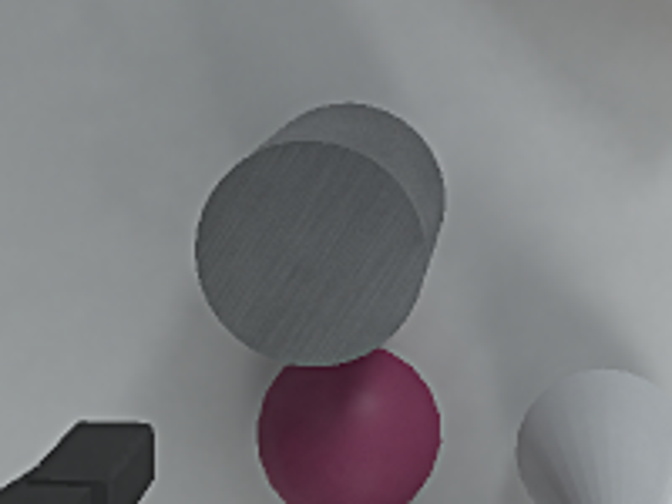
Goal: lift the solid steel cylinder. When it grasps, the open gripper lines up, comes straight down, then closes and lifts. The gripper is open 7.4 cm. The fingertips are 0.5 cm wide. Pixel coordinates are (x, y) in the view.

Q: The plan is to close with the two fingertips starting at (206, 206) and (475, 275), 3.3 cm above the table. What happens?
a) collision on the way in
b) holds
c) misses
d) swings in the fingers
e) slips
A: b
